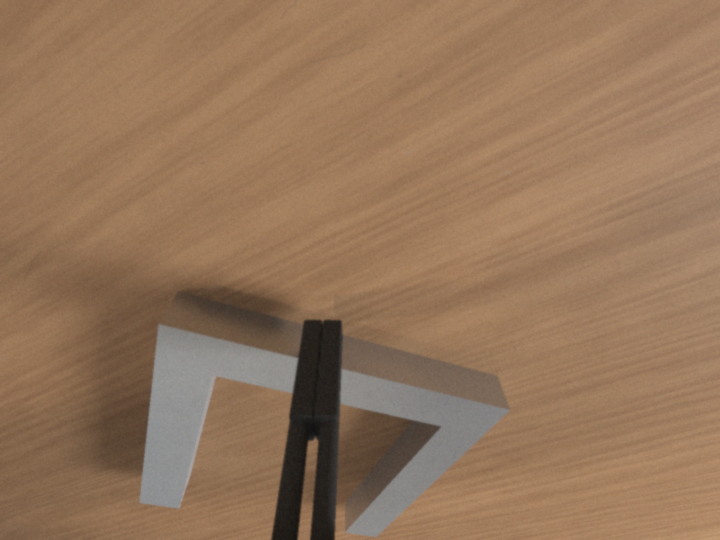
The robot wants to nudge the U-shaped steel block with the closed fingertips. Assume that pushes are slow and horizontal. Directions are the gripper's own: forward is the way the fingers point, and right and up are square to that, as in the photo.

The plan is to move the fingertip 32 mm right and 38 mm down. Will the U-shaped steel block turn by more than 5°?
Yes
